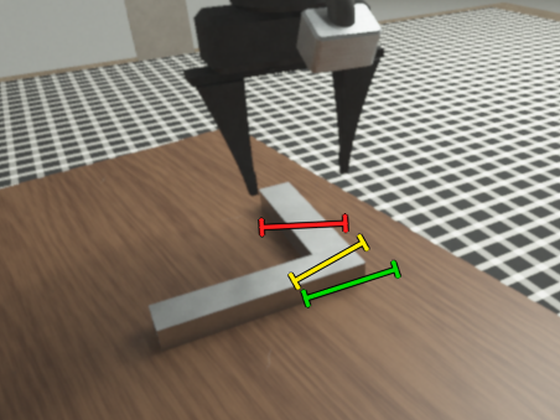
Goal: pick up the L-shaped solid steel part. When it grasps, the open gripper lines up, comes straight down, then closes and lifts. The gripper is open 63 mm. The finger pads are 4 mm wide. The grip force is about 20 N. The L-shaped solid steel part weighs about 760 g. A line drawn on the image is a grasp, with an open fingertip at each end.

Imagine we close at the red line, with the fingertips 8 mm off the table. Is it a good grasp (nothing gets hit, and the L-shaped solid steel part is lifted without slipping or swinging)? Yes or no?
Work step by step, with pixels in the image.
Open fingertips: [261, 227] and [345, 223]
Way in: clear.
The fingers overlap it by 8 mm from their tips.
Width at the pads: 29 mm
Once gripped, the pads press on it about 25° from head-on.
Weight: about 760 g
Center of mass: [281, 258], 46 mm horizontally from the middle of where it's gripped
That's more twist than the pads can resist.
Answer: No
